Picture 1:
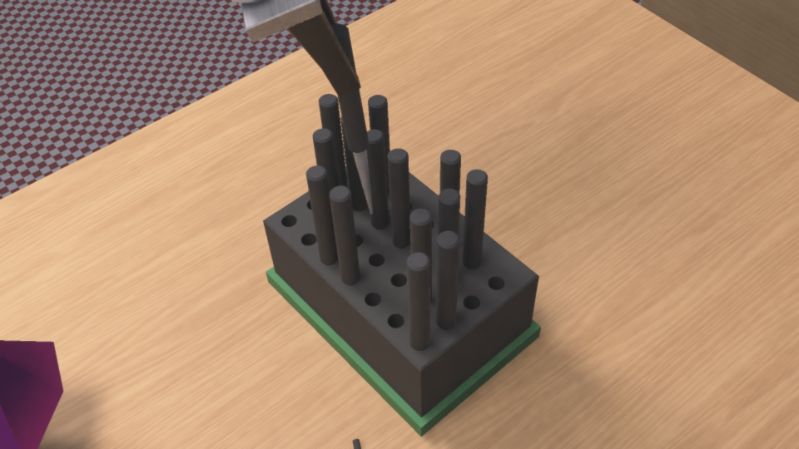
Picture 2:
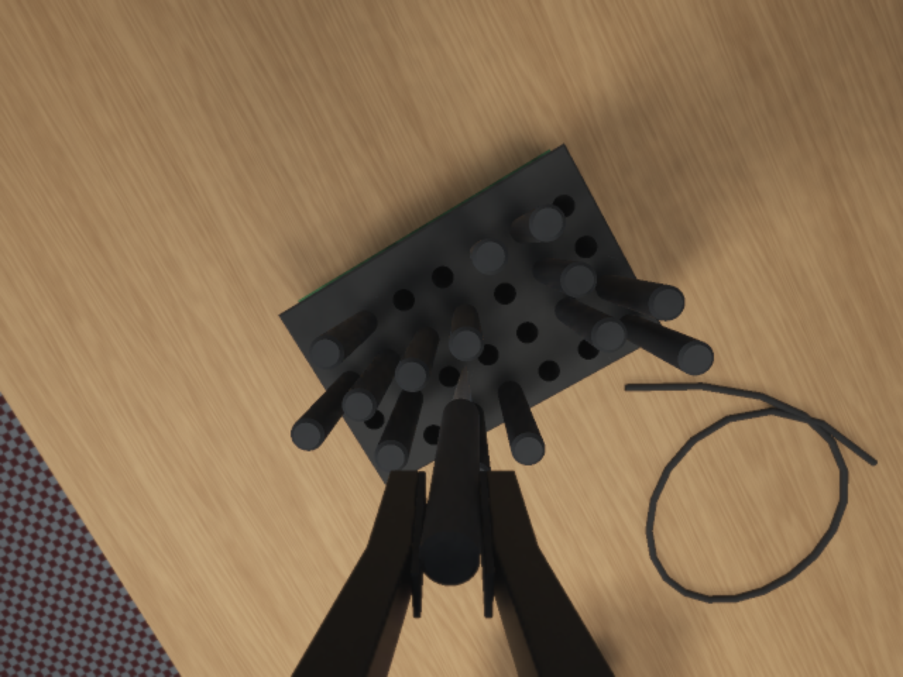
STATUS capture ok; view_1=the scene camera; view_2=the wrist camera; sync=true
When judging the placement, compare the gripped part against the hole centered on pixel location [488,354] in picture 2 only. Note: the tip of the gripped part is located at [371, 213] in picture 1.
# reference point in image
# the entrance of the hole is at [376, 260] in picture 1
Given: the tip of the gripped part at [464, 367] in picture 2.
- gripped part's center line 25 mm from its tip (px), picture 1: [364, 177]
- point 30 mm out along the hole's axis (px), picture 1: [373, 221]
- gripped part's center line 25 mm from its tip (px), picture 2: [462, 391]
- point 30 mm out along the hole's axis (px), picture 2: [491, 371]
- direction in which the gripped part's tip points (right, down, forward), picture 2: [0.05, -0.23, 0.97]
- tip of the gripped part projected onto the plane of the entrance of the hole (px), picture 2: [464, 353]
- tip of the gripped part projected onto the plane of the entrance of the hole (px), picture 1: [374, 246]

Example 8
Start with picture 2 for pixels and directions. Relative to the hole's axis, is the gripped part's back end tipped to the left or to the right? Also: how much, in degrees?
left, 1°

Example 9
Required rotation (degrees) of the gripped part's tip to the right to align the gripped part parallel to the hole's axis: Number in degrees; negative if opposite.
-1

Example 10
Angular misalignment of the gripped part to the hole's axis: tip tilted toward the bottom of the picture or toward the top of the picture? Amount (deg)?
up, 4°

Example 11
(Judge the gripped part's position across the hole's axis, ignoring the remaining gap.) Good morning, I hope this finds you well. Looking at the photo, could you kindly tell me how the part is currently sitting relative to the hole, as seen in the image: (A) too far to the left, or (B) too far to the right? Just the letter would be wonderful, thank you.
A

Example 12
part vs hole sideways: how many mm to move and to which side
9 mm, right
